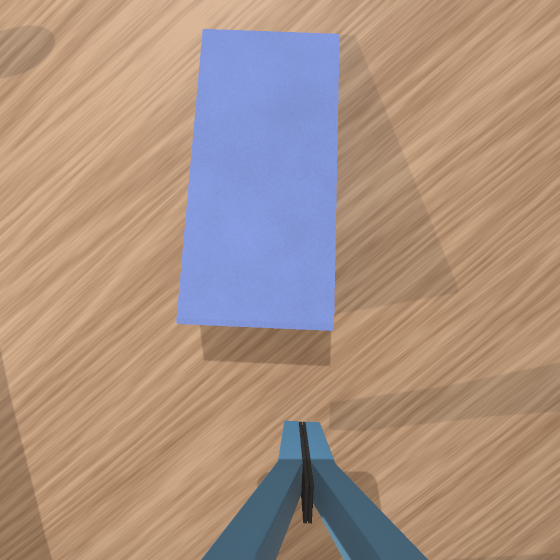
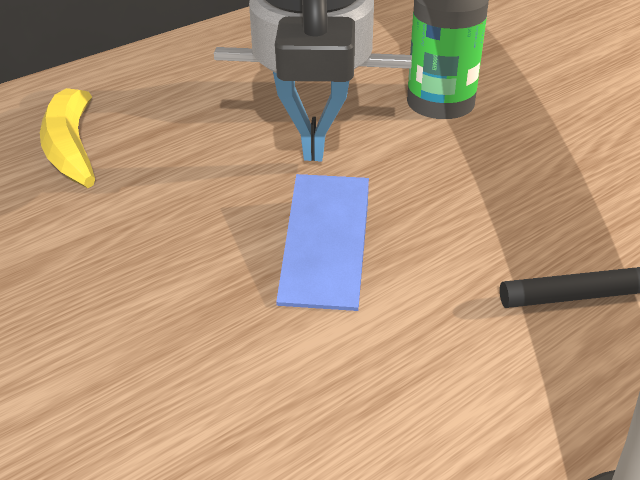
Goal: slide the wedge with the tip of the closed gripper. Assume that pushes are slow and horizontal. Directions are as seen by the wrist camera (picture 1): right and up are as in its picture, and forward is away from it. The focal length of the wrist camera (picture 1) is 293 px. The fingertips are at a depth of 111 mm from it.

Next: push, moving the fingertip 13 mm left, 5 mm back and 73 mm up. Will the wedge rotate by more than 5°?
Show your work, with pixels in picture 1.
The push goes from [301, 435] to [265, 239].
In picture 1, it goes mostly up.
The center of mass is at [263, 212].
The push's line passes through the center of mass.
Pushing up, through the center of mass, slides it with almost no turn.
Answer: No.
